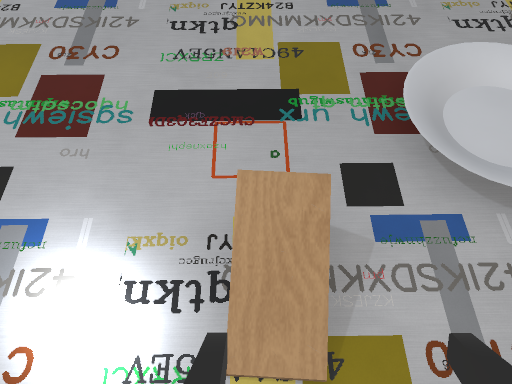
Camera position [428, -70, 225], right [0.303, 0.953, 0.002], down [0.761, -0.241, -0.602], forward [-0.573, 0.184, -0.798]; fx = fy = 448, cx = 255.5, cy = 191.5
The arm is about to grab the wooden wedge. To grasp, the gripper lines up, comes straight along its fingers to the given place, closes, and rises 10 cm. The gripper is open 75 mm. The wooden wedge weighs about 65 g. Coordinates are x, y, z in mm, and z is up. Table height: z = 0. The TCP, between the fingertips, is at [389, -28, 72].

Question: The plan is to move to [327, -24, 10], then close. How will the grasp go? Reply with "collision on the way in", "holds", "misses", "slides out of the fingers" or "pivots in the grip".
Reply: holds
